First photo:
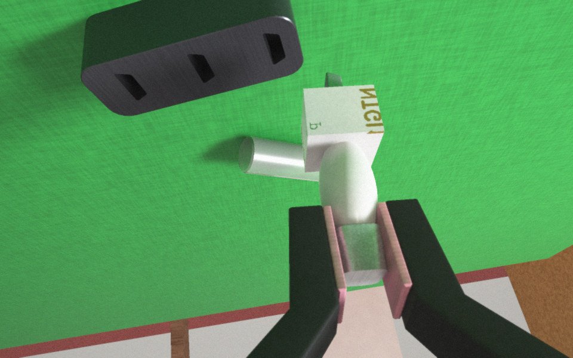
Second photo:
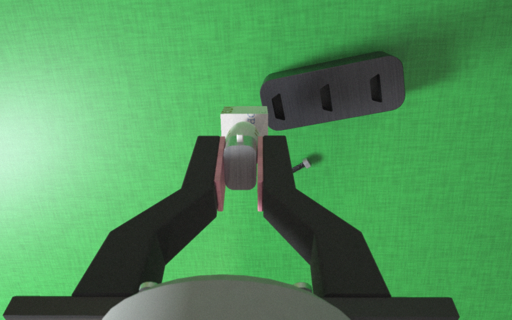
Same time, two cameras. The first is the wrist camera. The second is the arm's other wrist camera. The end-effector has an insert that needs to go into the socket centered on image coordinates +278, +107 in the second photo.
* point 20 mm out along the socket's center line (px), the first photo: (283, 91)
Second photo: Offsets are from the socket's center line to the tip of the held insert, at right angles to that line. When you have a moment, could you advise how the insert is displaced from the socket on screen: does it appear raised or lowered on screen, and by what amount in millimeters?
Lowered, 3.0 mm
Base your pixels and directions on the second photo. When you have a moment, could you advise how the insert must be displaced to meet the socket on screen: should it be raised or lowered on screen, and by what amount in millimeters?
Raised, 3.0 mm
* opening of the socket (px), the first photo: (275, 48)
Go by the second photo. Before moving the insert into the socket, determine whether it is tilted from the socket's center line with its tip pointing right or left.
left
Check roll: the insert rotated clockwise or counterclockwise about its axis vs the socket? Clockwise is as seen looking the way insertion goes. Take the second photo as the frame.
clockwise
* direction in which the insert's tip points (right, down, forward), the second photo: [0.02, -0.36, 0.93]
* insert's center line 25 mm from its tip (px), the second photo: (244, 136)
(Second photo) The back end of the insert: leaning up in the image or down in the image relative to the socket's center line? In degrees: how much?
0.6° up
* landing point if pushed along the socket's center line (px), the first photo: (318, 37)
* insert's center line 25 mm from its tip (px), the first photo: (341, 150)
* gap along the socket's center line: 2.30 cm
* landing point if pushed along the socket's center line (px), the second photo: (251, 112)
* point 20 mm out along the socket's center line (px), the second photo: (276, 116)
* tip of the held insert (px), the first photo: (331, 86)
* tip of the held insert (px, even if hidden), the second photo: (246, 122)
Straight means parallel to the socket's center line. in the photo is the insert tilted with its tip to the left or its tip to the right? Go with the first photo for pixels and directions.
right
